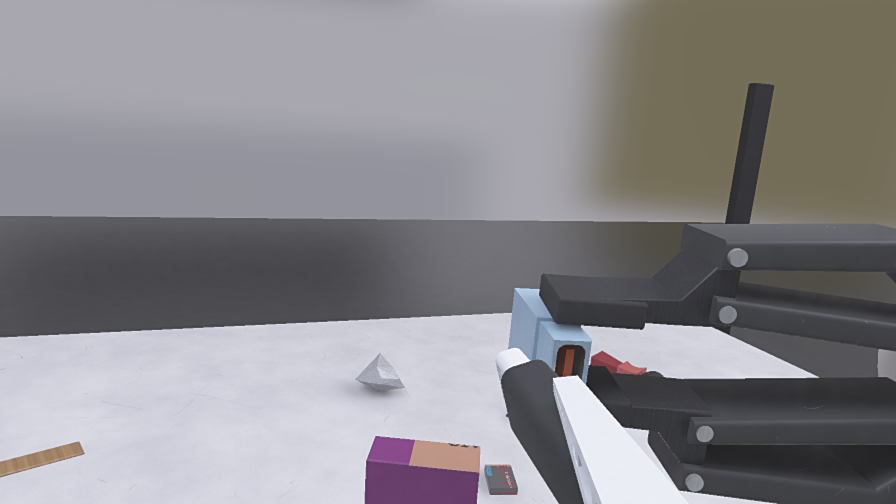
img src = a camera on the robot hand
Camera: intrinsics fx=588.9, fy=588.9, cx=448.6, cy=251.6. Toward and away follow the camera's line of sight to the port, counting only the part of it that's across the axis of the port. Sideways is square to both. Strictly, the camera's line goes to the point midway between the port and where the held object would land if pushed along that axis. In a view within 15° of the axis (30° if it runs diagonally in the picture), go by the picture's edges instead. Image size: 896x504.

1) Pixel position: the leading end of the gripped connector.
(512, 375)
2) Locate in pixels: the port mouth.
(568, 371)
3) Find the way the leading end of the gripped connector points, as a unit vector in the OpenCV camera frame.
[-0.21, -0.21, 0.95]
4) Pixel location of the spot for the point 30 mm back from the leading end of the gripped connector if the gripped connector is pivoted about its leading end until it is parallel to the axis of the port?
(543, 439)
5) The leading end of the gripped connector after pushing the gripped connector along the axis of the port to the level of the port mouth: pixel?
(511, 372)
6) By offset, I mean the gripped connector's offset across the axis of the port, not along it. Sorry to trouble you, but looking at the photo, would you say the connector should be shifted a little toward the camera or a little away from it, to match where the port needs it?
away
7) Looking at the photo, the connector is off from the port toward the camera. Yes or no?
Yes
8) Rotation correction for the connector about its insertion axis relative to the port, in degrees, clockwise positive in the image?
+17
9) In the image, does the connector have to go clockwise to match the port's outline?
Yes.
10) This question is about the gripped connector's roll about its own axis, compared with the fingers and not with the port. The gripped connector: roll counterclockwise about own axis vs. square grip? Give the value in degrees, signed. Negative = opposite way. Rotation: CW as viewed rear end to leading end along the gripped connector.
7
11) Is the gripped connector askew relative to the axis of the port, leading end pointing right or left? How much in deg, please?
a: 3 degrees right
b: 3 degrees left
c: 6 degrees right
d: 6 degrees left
d
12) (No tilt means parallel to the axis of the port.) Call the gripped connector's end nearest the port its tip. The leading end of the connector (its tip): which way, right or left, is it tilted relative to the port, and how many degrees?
Left, 6°
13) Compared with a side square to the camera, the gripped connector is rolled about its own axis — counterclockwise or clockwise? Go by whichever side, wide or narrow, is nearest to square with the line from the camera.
clockwise
